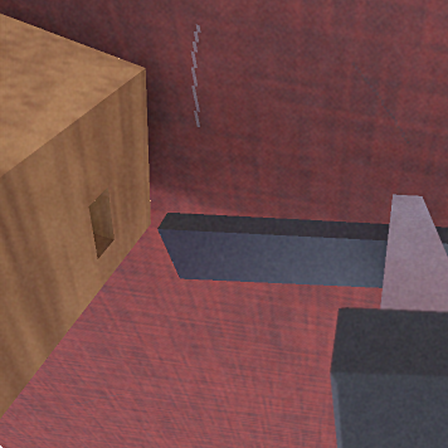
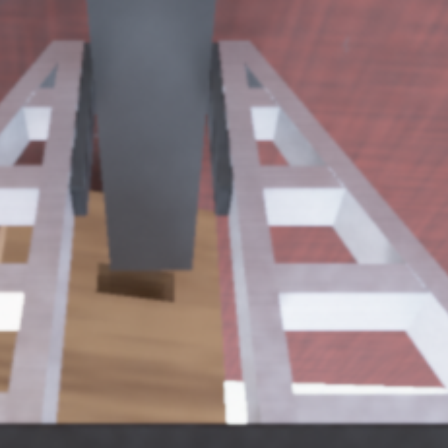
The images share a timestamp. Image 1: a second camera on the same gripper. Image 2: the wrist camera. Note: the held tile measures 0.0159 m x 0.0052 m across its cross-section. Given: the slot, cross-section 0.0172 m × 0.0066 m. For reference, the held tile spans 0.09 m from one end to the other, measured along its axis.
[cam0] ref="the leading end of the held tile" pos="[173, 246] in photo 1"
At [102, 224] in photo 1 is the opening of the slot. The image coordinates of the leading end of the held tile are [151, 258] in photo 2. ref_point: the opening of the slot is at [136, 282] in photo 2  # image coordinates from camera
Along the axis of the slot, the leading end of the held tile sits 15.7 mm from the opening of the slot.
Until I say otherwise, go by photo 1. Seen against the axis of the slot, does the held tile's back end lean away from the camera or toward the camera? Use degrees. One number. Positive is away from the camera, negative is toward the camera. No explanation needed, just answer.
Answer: -11

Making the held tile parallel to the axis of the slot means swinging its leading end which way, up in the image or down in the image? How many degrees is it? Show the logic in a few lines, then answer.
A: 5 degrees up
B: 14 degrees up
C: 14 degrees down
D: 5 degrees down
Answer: Leading end at [173, 246]
30 mm back along its center line: [308, 253]
If it were straight, that would be at [304, 285]
The difference has a component of 31.6 px up in the image
At about 4.36 px/mm, that's 31.6 / 4.36 = 7.2 mm
Its back end leans asin(7.2 / 30) = 14° that way, so its leading end points down in the image
Answer: B

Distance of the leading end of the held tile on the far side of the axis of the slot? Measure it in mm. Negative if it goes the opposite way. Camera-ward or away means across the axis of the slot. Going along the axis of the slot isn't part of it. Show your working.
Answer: Photo 1: leading end at [173, 246], slot at [102, 224]
Photo 2: leading end at [151, 258], slot at [136, 282]
Let g be the gap along the axis, d the offset away from photo 1's camera, and s the offset downward in photo 1
s ≈ 0.2 mm
In photo 1 it looks 13.7 mm out along the axis: 0.92 g + 0.38 d = 13.7
In photo 2 it looks 5.3 mm out along the axis: 0.45 g + 0.85 d - 0.28 s = 5.3
Solving: g = 15.7 mm, d = -2.0 mm
Answer: -2.0

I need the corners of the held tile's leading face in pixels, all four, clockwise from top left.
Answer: [166, 212], [187, 262], [179, 278], [156, 229]

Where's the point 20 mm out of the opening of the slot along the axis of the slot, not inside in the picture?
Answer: [195, 252]

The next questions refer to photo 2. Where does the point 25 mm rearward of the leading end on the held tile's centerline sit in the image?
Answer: [151, 185]

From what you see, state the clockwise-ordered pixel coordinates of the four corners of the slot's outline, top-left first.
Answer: [98, 262], [174, 272], [174, 302], [96, 292]

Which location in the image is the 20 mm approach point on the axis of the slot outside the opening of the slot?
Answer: [165, 243]

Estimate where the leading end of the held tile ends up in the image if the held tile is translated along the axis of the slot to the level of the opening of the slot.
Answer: [129, 288]

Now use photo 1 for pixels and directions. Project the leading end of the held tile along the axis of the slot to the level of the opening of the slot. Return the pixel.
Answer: [97, 224]
